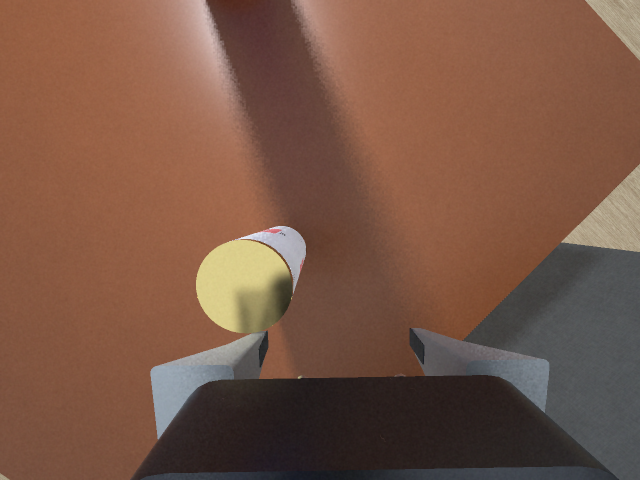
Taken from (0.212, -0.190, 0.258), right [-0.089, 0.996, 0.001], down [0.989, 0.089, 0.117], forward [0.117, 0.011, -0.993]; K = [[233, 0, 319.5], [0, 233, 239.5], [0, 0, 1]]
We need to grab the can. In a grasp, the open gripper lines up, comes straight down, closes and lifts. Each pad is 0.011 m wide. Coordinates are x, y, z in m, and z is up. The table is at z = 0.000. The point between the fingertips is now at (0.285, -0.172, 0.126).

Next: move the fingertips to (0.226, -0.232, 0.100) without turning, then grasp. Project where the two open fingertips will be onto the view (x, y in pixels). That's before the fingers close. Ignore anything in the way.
(193, 228) and (318, 226)

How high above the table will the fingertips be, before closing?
0.100 m

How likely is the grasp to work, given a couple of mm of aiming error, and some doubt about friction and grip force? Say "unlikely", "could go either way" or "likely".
could go either way

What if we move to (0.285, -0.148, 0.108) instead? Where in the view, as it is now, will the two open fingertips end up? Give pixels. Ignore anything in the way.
(308, 328) and (434, 325)

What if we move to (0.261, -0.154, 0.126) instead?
(301, 303) and (445, 301)

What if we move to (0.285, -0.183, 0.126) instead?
(249, 337) and (391, 334)

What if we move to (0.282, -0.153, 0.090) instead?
(303, 311) and (416, 309)

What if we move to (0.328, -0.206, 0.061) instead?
(242, 342) and (337, 340)

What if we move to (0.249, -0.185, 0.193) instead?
(180, 343) and (468, 338)

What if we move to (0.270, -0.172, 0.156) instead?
(254, 342) and (437, 339)

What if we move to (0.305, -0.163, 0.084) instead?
(289, 334) and (396, 332)
